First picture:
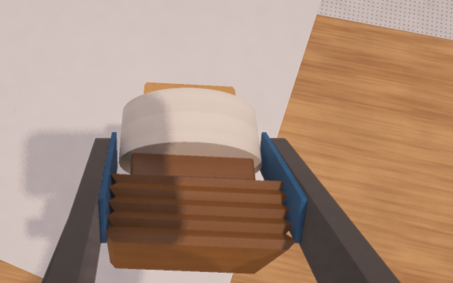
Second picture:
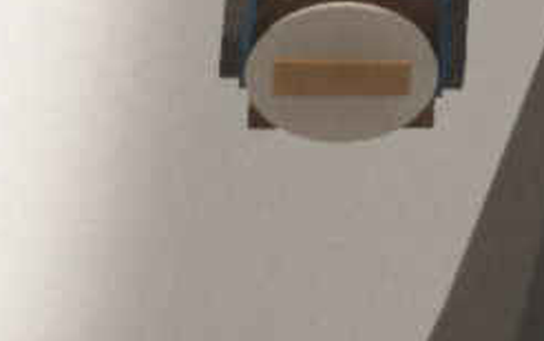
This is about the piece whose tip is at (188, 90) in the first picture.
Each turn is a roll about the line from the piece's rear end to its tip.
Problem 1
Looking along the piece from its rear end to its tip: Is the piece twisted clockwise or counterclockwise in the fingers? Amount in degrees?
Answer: 3 degrees clockwise
